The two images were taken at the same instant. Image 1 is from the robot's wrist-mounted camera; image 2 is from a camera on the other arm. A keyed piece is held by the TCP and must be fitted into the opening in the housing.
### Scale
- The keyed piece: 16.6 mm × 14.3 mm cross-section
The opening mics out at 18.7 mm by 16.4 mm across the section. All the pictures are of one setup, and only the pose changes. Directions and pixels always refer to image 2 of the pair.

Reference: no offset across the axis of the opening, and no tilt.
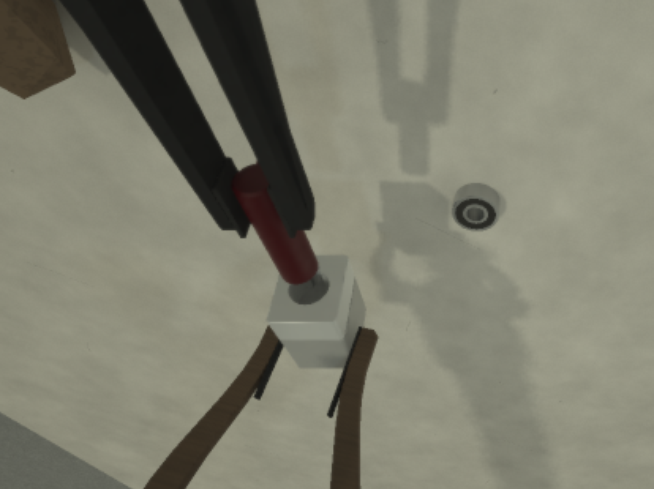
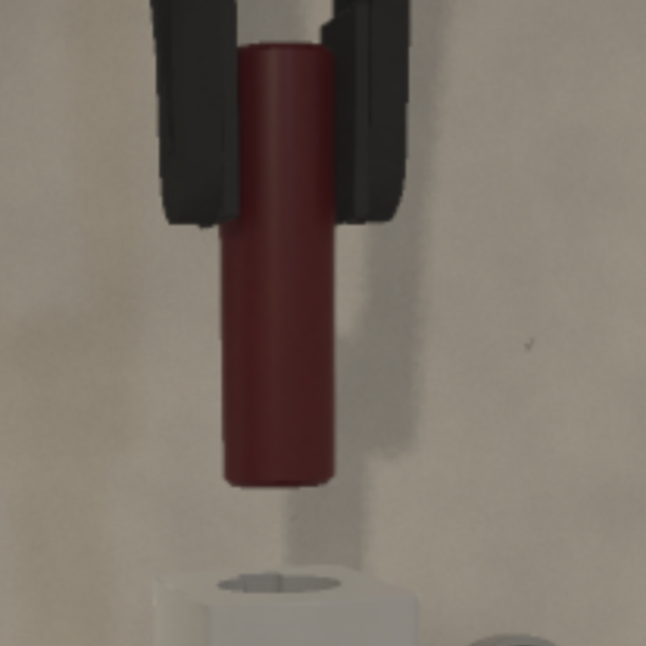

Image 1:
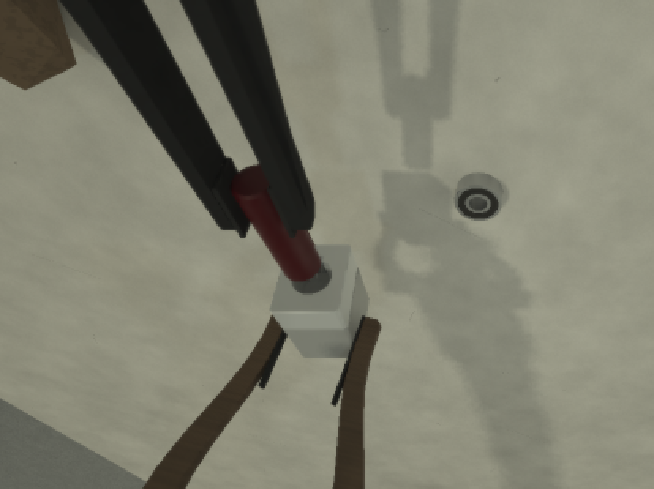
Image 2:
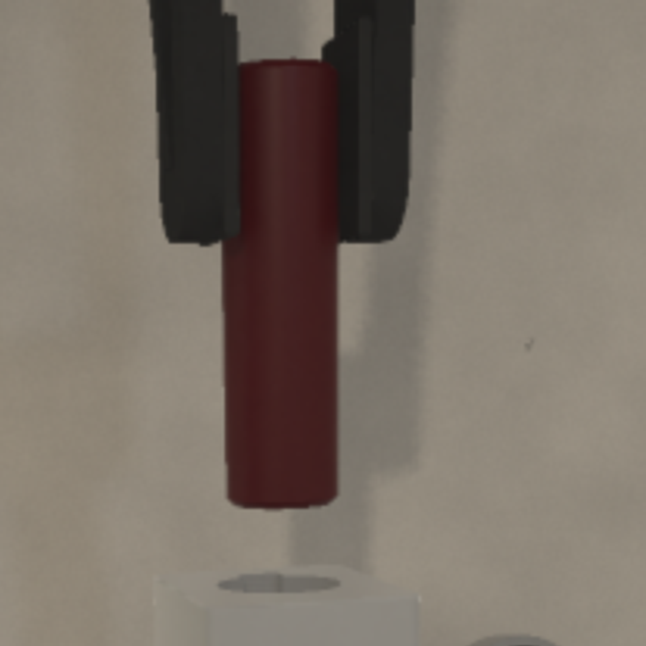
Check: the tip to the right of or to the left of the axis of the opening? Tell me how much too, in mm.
0.5 mm right
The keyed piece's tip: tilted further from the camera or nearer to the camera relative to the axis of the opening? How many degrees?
1.5 degrees further
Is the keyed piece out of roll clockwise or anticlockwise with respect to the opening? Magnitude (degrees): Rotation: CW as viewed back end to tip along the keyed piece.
9.1 degrees clockwise
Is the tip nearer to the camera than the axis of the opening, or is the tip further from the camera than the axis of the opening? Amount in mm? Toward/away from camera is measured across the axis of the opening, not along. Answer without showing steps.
2.0 mm nearer
